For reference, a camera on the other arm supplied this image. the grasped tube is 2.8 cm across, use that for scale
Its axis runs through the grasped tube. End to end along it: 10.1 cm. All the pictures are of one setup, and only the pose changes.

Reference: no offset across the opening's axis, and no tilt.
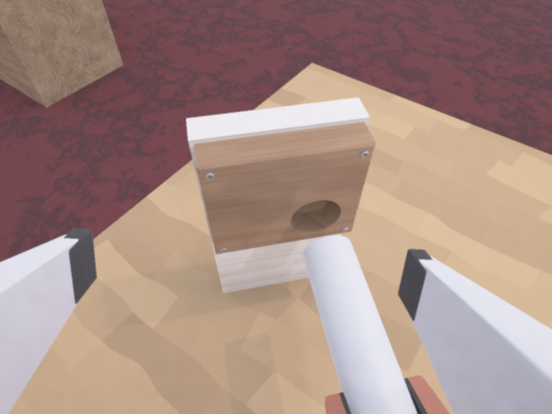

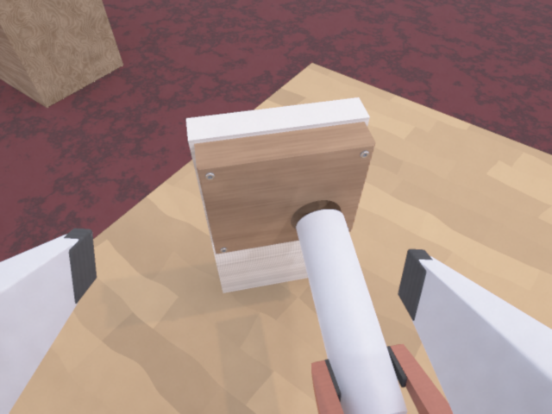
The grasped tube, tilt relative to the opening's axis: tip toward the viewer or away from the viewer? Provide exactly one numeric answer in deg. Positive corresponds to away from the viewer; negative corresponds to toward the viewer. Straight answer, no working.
-4
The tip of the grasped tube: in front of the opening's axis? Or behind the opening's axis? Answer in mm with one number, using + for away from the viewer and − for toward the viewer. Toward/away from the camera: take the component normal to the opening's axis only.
-6
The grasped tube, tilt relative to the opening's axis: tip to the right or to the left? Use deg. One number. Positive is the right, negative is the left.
+3
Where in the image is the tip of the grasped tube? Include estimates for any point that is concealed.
(320, 223)

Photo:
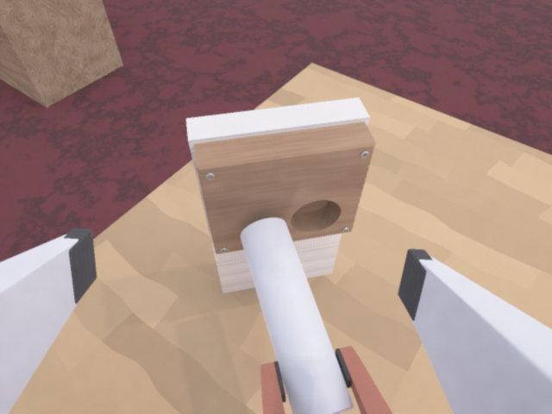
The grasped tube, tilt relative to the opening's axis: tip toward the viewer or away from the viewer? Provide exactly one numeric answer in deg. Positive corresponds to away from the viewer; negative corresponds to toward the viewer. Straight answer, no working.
-8
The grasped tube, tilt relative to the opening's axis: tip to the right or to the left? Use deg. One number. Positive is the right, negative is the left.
-5
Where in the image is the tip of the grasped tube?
(263, 230)

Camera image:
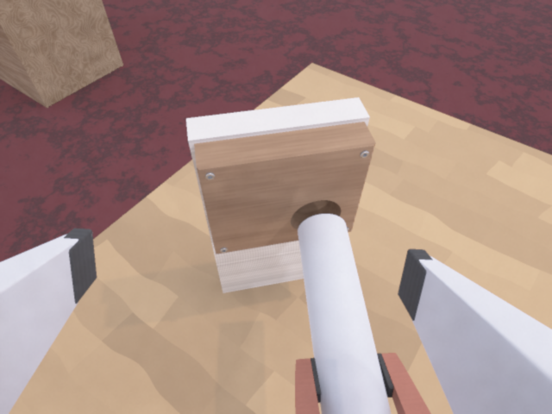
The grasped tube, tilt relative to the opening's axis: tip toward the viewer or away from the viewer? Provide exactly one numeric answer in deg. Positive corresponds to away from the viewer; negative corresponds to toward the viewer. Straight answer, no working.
+5
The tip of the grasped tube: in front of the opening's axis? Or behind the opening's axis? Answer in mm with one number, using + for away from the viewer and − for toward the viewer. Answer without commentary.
-3
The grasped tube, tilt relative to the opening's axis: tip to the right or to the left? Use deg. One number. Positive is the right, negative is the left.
+7
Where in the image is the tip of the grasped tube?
(321, 229)

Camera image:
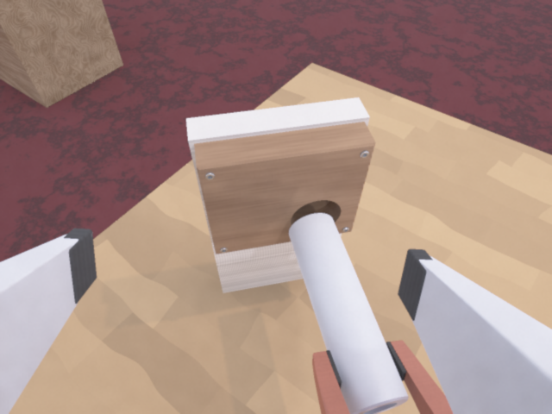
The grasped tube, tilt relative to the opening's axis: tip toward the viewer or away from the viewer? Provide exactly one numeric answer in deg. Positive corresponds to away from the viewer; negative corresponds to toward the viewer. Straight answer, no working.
-2
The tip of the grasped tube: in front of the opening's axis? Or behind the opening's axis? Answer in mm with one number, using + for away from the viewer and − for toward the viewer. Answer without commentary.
+2
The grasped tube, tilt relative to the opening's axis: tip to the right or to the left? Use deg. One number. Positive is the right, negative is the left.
-2
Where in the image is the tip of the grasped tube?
(311, 227)

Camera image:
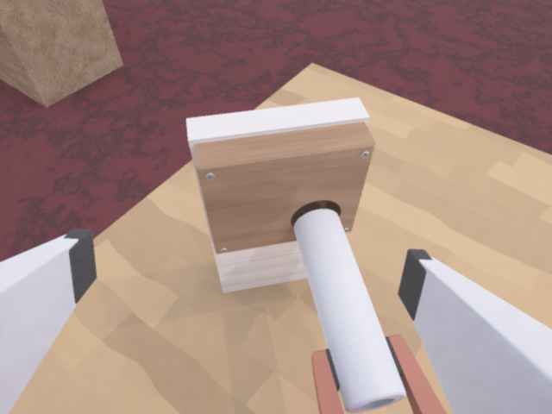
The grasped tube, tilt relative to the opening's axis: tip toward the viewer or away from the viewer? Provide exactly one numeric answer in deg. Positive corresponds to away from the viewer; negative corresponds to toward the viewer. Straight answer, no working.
0
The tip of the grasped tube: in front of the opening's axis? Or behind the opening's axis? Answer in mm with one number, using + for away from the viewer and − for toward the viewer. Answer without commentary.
+3
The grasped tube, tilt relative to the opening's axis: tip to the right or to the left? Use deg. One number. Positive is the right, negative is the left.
0
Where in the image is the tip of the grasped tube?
(316, 223)

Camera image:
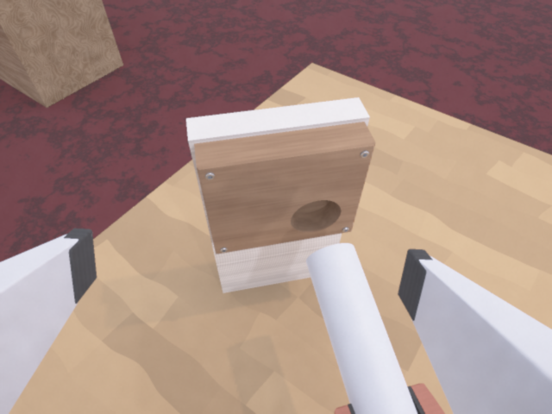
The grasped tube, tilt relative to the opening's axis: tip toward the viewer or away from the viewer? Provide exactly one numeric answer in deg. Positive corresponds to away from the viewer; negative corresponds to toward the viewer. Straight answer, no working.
-10
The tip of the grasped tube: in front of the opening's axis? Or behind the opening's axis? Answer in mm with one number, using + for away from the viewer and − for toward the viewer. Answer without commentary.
0
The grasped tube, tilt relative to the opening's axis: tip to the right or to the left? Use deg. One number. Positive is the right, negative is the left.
0
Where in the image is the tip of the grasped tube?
(329, 254)

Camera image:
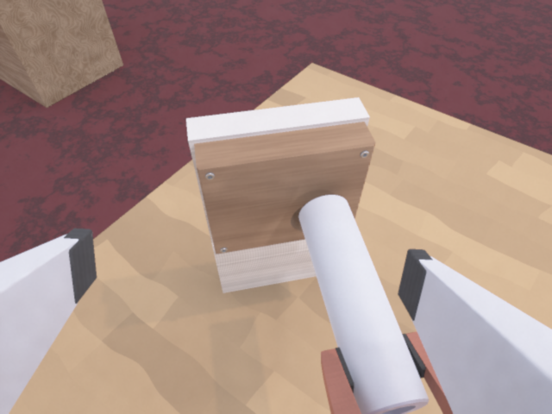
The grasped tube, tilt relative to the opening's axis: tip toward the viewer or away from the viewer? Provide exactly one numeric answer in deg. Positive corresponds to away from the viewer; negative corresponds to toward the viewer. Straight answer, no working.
0
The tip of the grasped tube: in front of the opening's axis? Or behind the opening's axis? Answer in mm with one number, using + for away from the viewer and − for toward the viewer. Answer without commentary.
-17
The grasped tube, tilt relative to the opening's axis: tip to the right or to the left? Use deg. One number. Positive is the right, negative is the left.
0
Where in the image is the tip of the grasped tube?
(323, 211)
